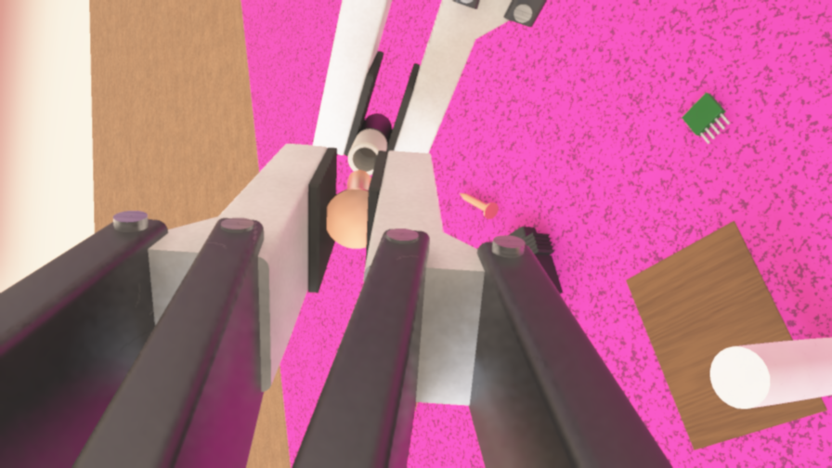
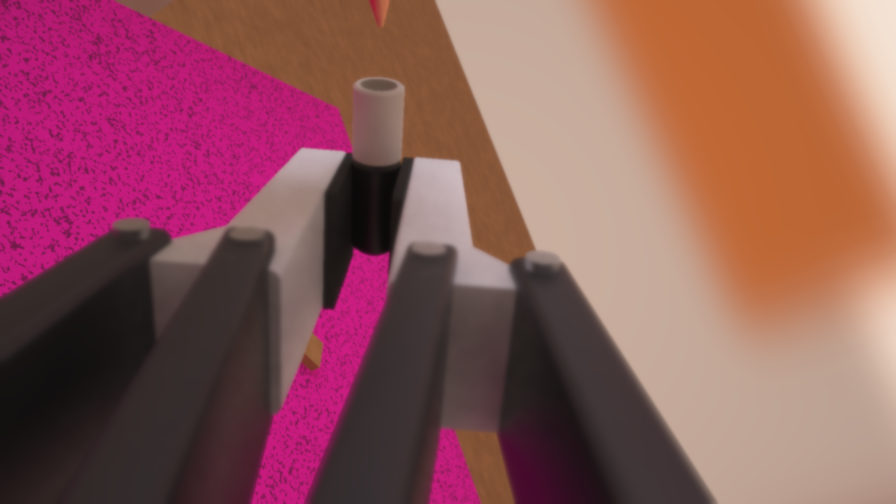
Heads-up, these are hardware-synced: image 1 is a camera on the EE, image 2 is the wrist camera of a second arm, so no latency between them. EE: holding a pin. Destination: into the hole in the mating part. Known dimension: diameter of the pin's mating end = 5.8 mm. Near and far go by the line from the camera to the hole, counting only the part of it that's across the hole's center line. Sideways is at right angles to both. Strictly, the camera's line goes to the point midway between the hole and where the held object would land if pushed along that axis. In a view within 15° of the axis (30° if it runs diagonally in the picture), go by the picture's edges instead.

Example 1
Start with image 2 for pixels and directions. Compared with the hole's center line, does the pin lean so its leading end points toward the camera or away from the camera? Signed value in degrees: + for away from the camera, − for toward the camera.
5
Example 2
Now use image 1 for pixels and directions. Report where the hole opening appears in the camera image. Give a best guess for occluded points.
[365, 159]
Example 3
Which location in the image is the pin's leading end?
[360, 172]
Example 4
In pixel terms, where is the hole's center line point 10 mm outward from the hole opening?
[360, 171]
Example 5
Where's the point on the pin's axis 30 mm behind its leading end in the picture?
[357, 207]
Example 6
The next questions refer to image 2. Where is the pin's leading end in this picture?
[380, 26]
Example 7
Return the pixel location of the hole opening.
[379, 84]
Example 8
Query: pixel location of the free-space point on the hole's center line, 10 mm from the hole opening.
[380, 29]
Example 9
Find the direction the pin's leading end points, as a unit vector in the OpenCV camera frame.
[0.00, 0.80, 0.60]
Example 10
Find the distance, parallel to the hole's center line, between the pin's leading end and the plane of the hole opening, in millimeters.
10.4 mm
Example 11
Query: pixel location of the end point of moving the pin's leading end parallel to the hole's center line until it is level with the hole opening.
[378, 84]
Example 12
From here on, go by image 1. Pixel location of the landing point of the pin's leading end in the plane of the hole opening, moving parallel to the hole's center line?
[365, 160]
